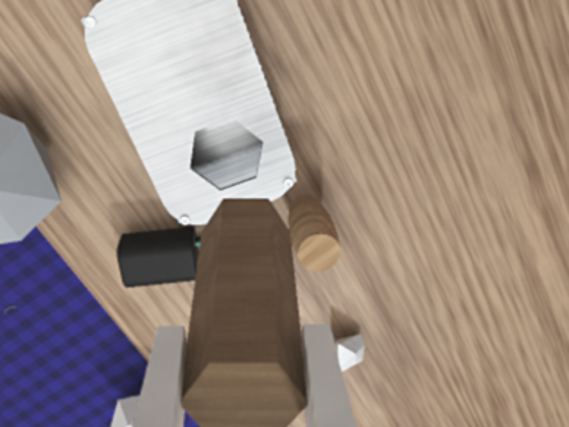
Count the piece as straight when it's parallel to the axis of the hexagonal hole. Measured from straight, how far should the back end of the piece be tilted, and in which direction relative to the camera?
5°, toward the camera
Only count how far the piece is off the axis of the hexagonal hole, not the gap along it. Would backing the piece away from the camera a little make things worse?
Yes
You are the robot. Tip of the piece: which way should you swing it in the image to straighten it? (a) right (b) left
b
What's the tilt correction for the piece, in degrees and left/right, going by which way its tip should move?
3° left
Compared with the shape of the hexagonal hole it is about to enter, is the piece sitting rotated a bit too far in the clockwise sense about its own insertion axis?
Yes
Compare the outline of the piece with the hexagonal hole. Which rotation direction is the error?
Clockwise
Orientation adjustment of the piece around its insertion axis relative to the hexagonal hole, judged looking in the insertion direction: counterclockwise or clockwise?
counterclockwise
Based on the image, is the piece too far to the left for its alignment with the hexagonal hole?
No
